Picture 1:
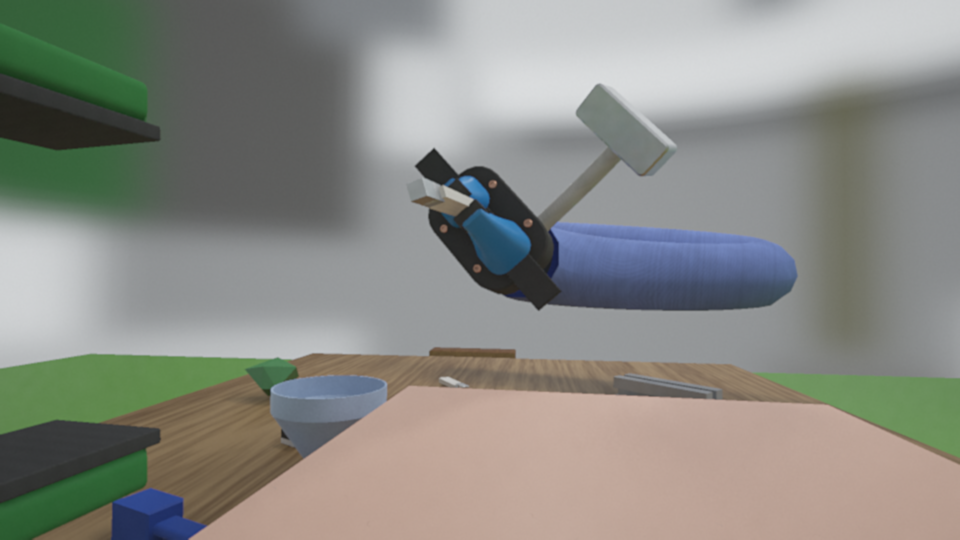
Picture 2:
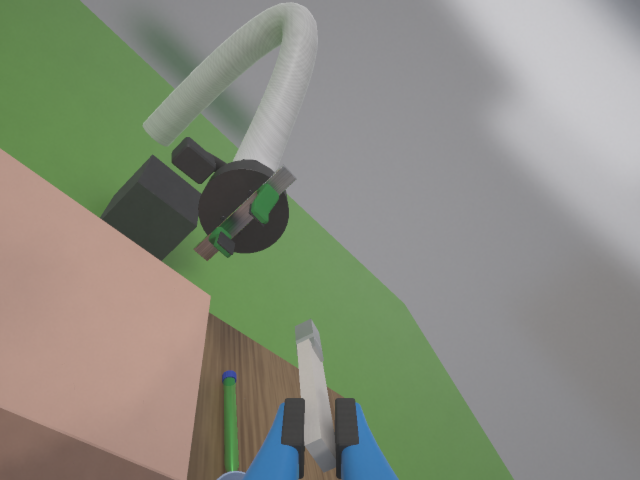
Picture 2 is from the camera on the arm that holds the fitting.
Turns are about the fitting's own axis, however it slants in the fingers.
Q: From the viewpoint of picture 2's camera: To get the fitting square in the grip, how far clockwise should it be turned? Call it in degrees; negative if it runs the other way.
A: +25.8

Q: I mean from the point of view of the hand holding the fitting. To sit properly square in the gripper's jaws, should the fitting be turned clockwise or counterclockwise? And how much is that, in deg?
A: 25.8° clockwise

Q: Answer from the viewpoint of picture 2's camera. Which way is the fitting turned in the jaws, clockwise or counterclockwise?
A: Counterclockwise
